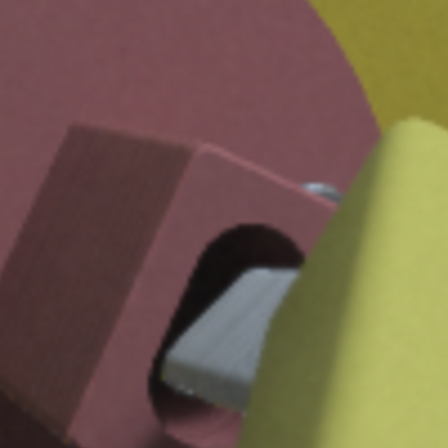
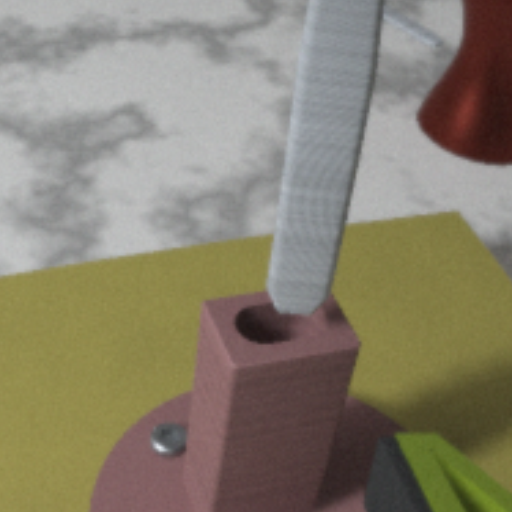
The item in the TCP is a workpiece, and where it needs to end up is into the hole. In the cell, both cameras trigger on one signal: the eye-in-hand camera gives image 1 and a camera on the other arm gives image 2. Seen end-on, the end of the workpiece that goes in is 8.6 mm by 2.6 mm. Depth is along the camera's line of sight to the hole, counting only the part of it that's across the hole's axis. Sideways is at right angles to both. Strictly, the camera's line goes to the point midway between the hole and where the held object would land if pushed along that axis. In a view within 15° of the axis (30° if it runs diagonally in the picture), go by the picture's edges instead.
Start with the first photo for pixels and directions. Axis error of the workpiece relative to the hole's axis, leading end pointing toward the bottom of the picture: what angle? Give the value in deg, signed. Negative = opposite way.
2.6
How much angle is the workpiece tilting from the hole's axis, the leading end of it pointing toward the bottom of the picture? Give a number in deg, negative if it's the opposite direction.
2.6
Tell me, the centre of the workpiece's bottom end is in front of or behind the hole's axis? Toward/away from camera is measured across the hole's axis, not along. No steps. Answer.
in front
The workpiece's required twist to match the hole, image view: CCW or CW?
CCW
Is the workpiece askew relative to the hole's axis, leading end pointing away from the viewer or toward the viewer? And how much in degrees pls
5.2° away
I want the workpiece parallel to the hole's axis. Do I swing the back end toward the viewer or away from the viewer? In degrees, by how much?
5.2° away
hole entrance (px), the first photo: (230, 333)
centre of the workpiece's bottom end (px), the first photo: (208, 327)
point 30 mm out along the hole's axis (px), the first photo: (377, 402)
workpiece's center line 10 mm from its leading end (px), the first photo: (241, 333)
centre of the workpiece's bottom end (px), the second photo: (294, 309)
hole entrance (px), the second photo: (281, 321)
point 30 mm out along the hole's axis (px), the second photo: (311, 141)
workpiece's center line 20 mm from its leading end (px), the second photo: (315, 199)
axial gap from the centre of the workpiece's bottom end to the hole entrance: 0.5 cm
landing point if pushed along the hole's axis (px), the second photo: (289, 334)
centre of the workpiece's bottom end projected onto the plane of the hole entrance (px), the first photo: (190, 319)
